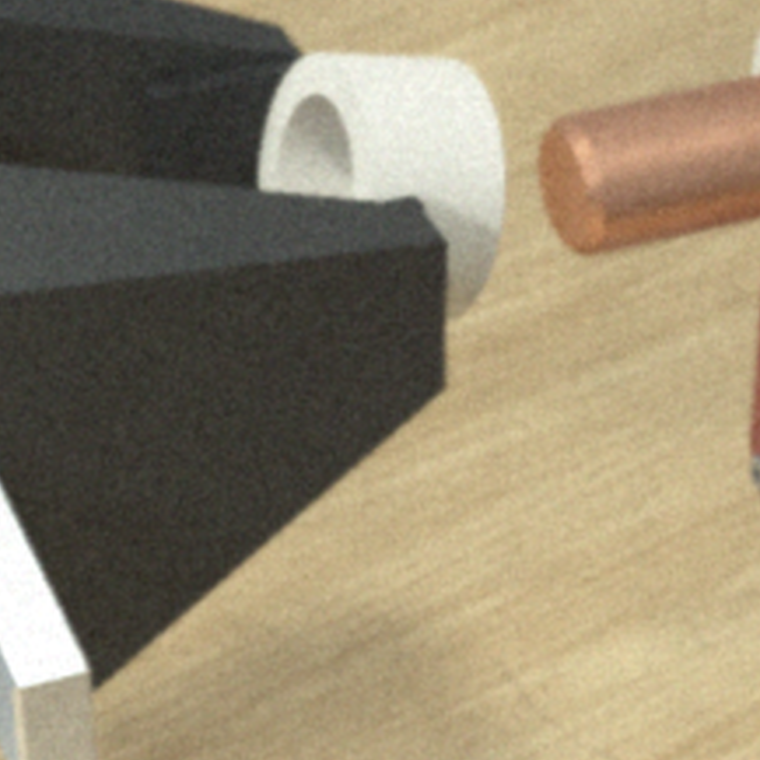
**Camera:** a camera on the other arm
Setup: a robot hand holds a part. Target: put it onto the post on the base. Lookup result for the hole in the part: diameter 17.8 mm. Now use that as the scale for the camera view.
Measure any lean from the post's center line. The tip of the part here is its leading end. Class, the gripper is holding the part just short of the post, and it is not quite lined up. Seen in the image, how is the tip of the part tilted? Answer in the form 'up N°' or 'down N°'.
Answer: down 12°
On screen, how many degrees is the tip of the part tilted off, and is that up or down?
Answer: 12°, down
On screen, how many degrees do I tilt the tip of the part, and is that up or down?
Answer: 12°, up
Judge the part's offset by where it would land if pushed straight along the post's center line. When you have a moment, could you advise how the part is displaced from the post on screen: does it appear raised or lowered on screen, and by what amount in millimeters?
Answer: Raised, 2.1 mm
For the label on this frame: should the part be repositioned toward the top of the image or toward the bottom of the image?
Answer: Bottom
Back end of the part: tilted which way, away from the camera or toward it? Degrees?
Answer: Toward the camera, 9°
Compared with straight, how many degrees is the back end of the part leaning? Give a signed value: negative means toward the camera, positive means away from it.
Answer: -9°
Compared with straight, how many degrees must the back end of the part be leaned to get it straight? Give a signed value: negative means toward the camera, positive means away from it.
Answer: +9°
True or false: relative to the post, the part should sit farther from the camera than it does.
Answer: False
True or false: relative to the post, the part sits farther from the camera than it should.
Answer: True
